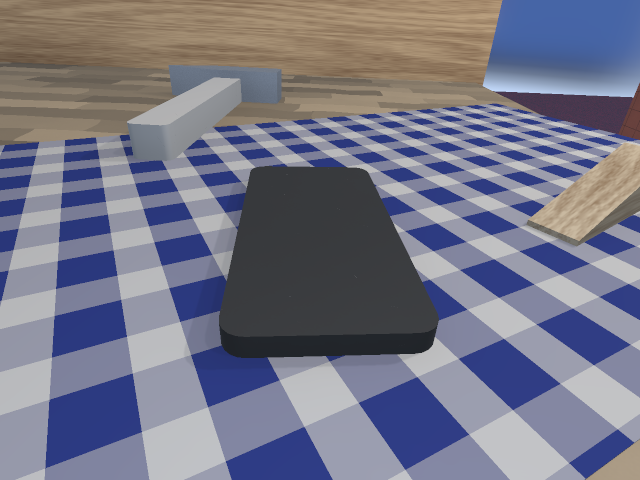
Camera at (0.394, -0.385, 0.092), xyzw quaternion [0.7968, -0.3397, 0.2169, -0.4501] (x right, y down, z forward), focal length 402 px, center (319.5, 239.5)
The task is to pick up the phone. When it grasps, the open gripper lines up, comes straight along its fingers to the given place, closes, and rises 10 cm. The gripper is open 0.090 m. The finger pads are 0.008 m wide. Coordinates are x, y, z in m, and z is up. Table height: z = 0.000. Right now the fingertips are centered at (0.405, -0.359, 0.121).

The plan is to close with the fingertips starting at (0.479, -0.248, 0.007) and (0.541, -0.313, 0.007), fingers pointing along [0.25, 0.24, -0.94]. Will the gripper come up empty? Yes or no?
No
